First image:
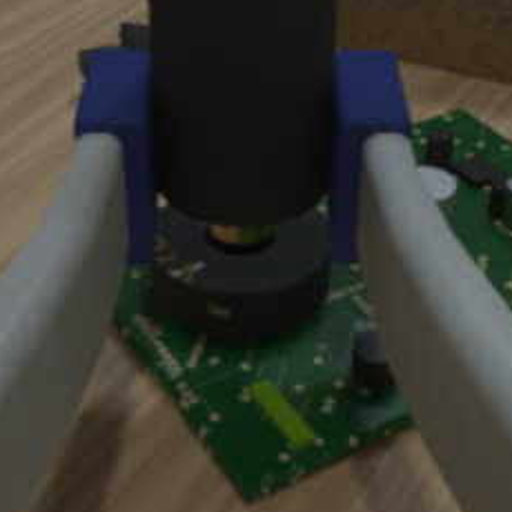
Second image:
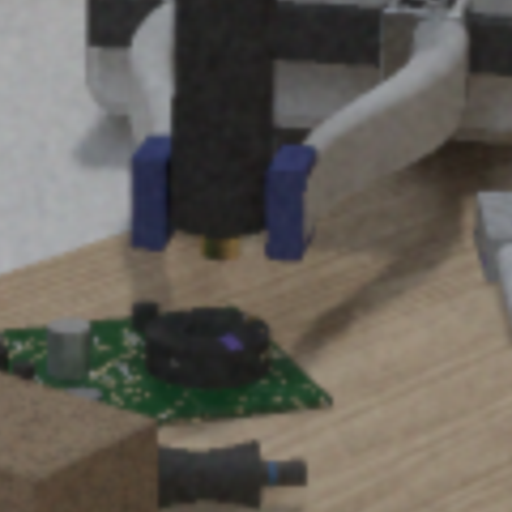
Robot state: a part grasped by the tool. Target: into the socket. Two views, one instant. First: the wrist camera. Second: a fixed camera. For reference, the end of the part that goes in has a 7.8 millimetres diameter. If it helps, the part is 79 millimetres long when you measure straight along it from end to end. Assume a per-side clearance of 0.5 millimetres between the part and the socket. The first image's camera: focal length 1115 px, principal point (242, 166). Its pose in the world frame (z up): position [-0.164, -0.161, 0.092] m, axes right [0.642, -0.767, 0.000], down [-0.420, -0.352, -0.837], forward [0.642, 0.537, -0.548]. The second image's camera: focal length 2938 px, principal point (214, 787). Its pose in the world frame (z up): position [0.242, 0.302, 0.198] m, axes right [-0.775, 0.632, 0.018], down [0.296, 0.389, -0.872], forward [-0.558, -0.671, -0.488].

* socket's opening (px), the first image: (240, 234)
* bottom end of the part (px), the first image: (242, 223)
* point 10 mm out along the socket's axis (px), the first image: (240, 166)
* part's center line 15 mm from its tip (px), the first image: (242, 104)
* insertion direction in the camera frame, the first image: [0.00, 0.84, 0.55]
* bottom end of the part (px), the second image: (220, 254)
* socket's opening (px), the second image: (208, 329)
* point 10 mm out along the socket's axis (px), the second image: (209, 276)
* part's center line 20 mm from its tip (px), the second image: (222, 147)
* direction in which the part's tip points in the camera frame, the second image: [-0.02, 0.87, 0.49]
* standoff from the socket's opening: 10.2 mm
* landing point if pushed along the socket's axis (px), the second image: (219, 307)
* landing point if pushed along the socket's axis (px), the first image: (242, 295)
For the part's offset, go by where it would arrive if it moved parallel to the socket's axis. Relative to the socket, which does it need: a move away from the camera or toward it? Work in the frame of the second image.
toward
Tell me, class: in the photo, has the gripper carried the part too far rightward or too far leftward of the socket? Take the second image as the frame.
It has carried it too far rightward.
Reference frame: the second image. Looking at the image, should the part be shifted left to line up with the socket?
Yes
